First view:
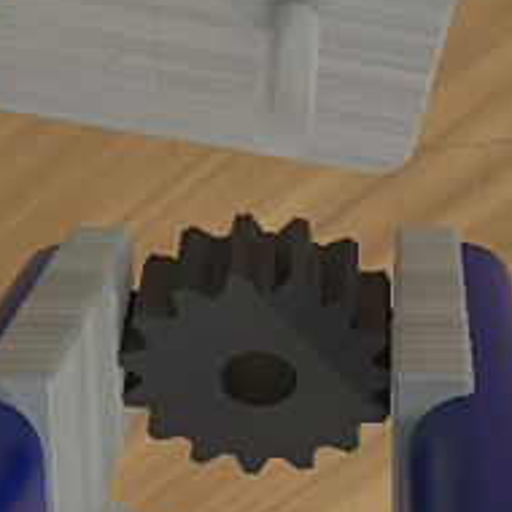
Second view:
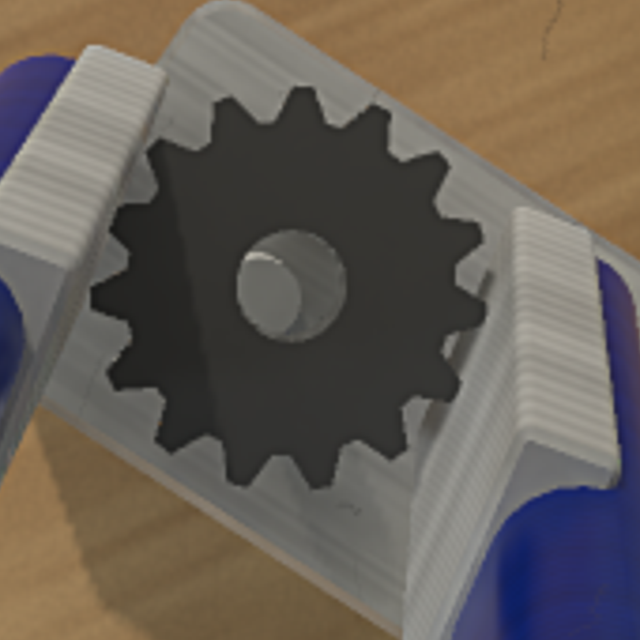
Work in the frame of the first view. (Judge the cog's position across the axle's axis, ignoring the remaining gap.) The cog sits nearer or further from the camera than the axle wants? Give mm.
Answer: Further, 2.4 mm.
